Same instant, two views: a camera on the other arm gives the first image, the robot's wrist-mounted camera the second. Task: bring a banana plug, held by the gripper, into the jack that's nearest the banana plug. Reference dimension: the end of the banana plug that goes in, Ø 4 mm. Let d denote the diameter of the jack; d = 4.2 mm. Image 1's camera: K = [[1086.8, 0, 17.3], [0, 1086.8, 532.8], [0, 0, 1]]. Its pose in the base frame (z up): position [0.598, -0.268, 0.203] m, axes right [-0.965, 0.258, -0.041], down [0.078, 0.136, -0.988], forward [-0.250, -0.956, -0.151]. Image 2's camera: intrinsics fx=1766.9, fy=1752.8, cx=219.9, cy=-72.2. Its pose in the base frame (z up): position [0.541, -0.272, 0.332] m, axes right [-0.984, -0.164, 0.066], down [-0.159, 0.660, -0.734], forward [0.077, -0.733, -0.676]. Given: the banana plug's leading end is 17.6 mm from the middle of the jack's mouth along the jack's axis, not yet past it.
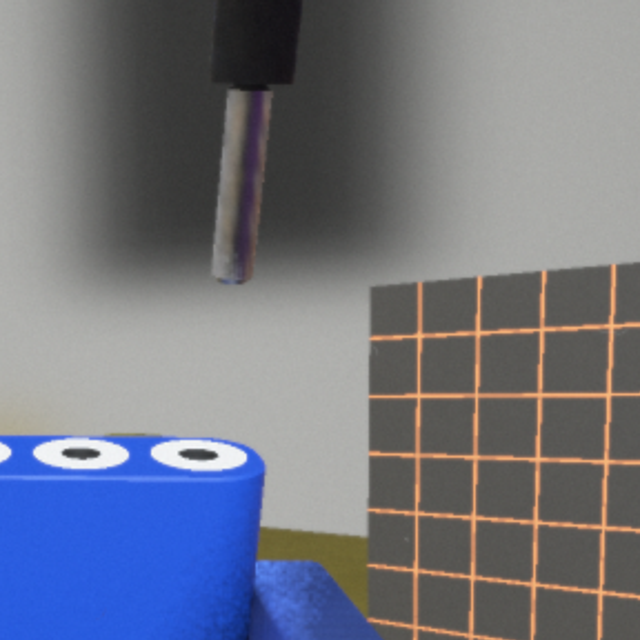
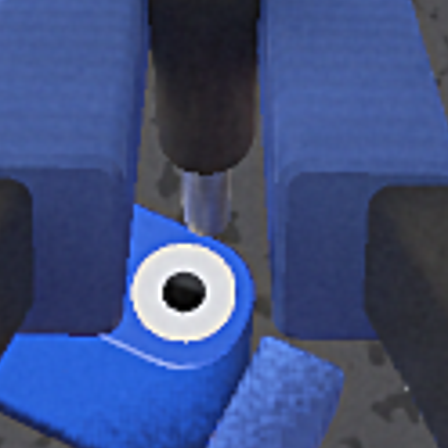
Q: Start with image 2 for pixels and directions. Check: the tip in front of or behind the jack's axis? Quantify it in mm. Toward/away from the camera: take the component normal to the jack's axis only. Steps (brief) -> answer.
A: Image 2: tip at [206, 217], jack at [183, 292]
Image 1: tip at [231, 281], jack at [198, 454]
Let g be the gap along the axis, d the offset away from image 2's camera, and s the offset to the right in image 2
s ≈ 2.1 mm
In image 2 it looks 6.3 mm out along the axis: 0.38 g + 0.93 d - 0.01 s = 6.3
In image 1 it looks 17.1 mm out along the axis: 0.95 g + 0.25 d + 0.18 s = 17.1
Solving: g = 17.7 mm, d = -0.4 mm
Final answer: In front, 0.4 mm
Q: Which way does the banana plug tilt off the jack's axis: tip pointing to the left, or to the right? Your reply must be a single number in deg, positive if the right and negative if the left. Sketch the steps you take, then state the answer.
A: Tip at [206, 217]
30 mm back along its center line: [204, 60]
If it were straight, that would be at [209, 45]
The difference has a component of 4.6 px to the left
At about 13.83 px/mm, that's 4.6 / 13.83 = 0.3 mm
Its back end leans asin(0.3 / 30) = 1° that way, so its tip points to the right
Final answer: 1
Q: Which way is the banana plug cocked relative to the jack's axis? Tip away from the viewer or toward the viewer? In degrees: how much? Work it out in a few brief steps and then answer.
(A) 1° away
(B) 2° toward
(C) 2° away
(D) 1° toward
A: If it were straight, the banana plug would be seen about 24° from end-on
It's seen about 22° from end-on
Its back end leans 24 - 22 = 2° toward the viewer, so its tip points away from the viewer
Final answer: C
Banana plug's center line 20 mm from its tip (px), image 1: [253, 58]
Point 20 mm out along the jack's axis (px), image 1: [213, 257]
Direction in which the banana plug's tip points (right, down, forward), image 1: [-0.02, 0.91, 0.42]
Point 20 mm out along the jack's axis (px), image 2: [182, 202]
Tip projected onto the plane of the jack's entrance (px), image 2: [206, 295]
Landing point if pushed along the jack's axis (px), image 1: [217, 453]
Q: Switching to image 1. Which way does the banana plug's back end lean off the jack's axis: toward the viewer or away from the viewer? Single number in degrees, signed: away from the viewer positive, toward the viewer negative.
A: -2
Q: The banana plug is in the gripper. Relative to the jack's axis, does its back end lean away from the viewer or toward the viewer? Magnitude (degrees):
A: Toward, 2°
